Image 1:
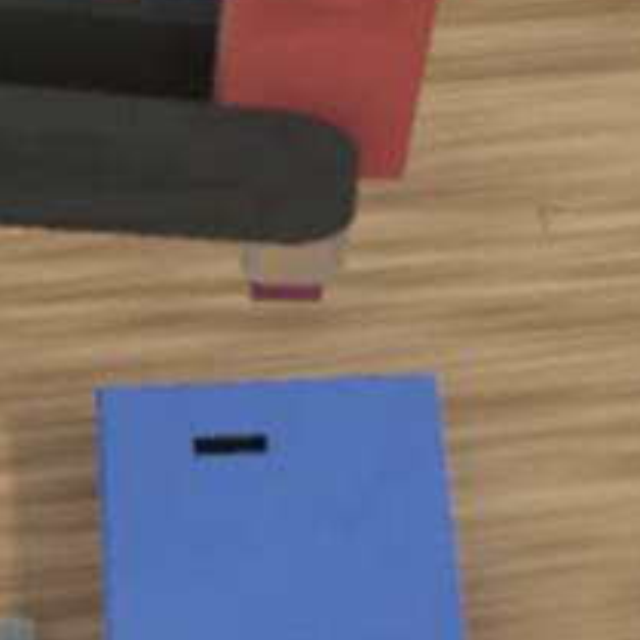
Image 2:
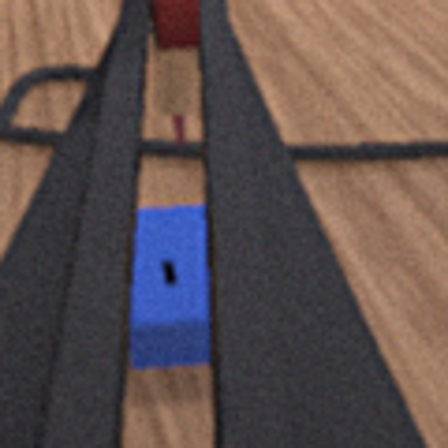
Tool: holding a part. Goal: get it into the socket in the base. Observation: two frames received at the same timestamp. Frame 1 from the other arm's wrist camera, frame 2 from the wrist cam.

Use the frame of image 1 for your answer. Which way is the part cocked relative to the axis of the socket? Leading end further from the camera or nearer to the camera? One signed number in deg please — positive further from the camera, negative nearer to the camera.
-3.0
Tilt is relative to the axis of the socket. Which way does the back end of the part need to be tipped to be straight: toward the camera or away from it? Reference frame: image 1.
The back end needs to be tipped toward the camera.
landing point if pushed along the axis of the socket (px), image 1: (275, 459)
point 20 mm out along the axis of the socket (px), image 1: (233, 325)
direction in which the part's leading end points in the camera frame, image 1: [-0.09, 0.49, 0.86]
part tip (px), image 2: (178, 134)
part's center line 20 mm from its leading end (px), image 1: (308, 140)
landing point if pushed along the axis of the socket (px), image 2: (176, 257)
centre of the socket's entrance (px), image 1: (230, 445)
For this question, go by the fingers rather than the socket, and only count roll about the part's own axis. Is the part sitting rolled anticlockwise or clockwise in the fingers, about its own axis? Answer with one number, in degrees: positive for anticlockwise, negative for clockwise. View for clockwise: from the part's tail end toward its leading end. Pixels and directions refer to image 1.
7.8
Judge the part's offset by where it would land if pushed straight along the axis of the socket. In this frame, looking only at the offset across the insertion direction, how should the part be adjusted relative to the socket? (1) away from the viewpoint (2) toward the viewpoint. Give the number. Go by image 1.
1
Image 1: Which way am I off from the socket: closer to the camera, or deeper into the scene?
Closer to the camera.
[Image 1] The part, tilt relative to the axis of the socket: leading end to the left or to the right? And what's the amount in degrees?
left, 3.4°
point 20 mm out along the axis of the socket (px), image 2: (170, 183)
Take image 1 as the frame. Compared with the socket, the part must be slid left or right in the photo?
Left
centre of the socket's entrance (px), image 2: (169, 272)
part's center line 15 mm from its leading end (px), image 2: (175, 53)
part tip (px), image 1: (284, 295)
